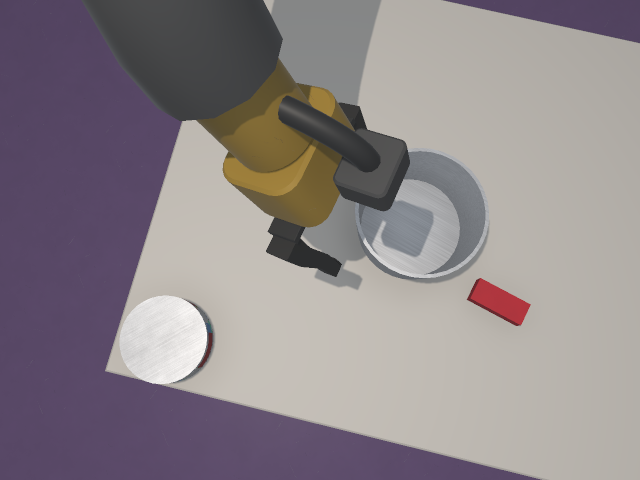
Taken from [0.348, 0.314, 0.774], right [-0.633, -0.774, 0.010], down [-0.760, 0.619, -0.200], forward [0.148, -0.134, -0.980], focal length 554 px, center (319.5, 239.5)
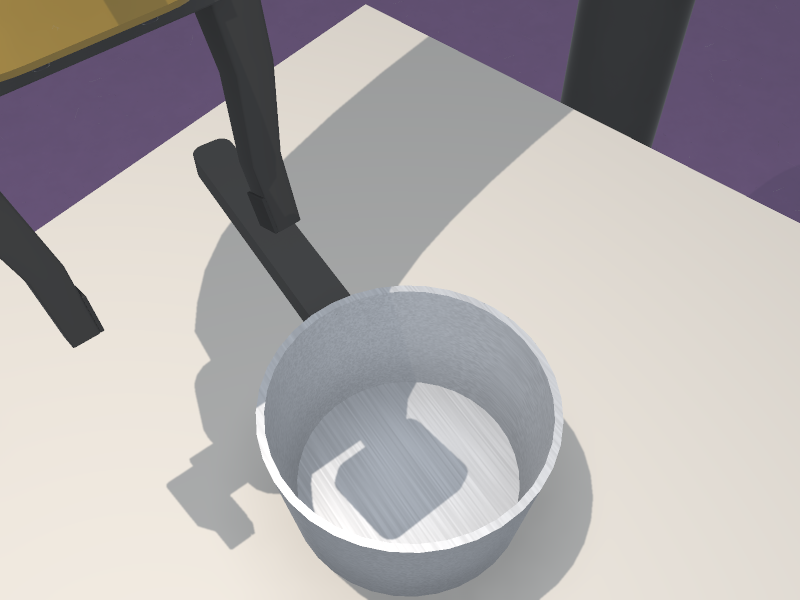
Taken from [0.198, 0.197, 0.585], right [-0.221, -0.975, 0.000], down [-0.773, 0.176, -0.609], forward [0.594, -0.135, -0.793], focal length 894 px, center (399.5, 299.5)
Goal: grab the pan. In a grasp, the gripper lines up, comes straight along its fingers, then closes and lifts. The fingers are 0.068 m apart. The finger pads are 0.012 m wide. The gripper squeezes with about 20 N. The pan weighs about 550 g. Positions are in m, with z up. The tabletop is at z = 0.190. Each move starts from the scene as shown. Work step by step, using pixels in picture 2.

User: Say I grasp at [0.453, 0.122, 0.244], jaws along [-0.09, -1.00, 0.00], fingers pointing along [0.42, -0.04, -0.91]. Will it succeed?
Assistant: Open fingertips: [365, 301] and [504, 286]
Their height above the table: 0.054 m
Way in: a finger hits the pan at [343, 306].
Answer: No

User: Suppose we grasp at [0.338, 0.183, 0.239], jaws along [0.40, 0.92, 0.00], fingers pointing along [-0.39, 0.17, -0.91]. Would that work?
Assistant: Open fingertips: [275, 533] and [440, 564]
Their height above the table: 0.049 m
Way in: a finger hits the pan at [275, 473].
Answer: No
